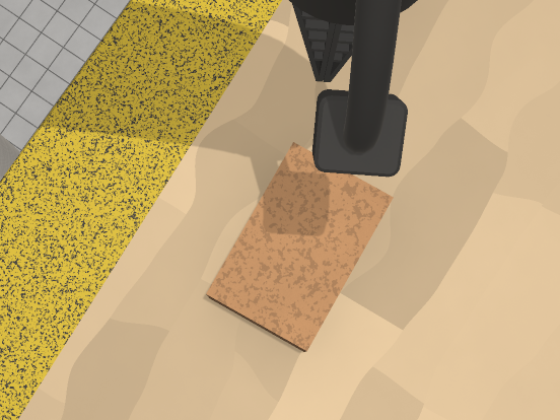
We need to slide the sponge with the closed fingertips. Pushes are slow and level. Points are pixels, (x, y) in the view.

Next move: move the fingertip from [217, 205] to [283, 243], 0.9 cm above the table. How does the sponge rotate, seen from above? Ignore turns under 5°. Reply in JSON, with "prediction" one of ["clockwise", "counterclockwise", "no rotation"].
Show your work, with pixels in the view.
In the view, it goes mostly right.
The center of mass is at [299, 249].
The push's line passes through the center of mass.
Pushing right, through the center of mass, slides it with almost no turn.
Answer: {"prediction": "no rotation"}
